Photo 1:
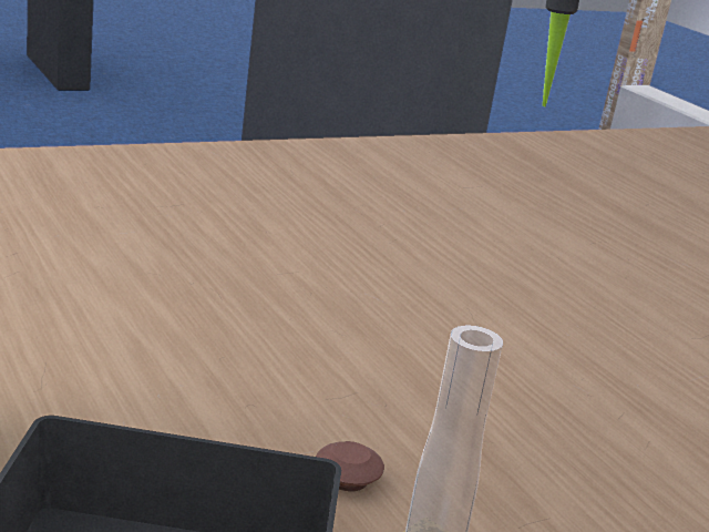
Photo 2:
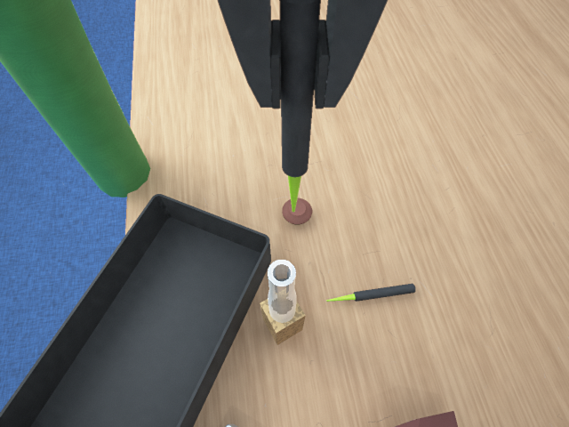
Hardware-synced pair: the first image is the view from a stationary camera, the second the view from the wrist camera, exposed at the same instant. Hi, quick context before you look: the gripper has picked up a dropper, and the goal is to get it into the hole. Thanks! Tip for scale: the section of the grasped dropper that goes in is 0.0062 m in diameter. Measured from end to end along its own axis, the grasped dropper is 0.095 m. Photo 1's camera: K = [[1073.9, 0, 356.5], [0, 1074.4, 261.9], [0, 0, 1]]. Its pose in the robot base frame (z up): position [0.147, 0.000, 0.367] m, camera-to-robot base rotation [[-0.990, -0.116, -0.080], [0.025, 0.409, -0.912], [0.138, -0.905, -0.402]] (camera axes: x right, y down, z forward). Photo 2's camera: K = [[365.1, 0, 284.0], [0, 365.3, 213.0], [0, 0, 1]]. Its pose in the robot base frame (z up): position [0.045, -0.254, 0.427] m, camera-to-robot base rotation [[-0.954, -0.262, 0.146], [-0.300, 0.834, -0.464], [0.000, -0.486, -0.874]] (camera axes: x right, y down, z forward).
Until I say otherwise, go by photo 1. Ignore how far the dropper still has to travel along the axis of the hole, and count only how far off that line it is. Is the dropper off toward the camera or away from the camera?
away from the camera
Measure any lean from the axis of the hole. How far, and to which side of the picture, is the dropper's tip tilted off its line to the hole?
2.0° to the right
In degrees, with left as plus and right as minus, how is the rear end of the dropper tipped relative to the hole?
+2.0°
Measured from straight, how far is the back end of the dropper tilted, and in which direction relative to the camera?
3.0°, away from the camera
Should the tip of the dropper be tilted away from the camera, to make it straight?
Yes
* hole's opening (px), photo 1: (476,338)
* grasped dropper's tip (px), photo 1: (544,106)
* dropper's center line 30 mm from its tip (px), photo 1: (560,11)
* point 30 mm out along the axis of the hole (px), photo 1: (492,260)
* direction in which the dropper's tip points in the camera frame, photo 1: [-0.11, 0.93, 0.35]
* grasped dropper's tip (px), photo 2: (293,210)
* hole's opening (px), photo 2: (281,272)
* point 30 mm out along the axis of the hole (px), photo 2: (281,255)
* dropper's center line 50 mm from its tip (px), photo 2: (296,130)
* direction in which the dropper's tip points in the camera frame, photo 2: [0.00, 0.54, 0.84]
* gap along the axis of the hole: 85.3 mm
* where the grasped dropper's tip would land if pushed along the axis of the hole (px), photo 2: (290,274)
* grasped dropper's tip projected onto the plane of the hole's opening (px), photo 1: (493,339)
